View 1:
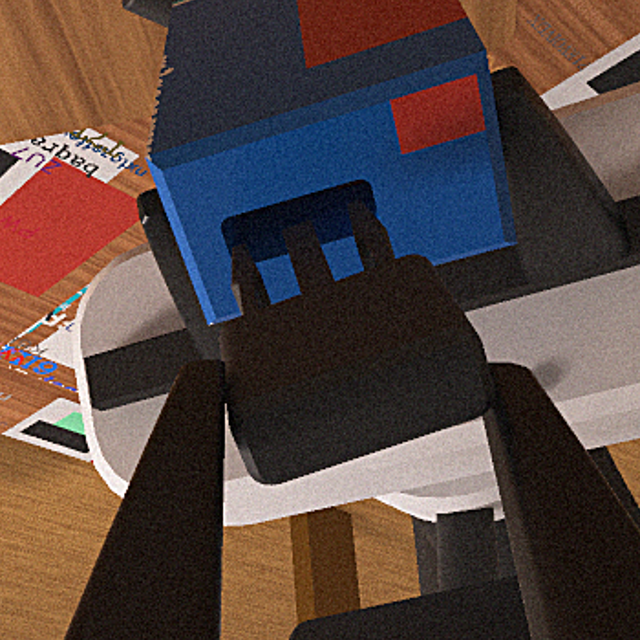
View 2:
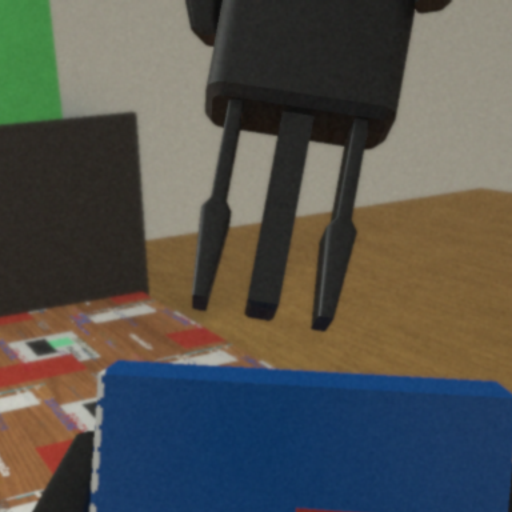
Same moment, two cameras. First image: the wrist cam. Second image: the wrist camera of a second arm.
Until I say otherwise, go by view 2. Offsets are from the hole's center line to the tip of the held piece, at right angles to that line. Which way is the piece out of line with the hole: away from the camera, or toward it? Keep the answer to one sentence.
It is out of line away from the camera.
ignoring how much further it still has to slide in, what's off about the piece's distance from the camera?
it's too far
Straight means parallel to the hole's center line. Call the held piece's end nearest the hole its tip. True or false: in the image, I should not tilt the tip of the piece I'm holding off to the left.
True
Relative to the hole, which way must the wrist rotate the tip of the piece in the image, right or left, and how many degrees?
Right, 6 degrees
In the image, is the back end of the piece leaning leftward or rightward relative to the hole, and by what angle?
Rightward, 6°
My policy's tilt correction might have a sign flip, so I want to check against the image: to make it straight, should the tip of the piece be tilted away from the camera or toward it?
The tip should be tilted away from the camera.
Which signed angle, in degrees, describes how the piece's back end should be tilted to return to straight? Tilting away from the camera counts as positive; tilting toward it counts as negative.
-7°
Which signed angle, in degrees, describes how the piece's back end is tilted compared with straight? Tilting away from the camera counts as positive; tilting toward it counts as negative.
+7°
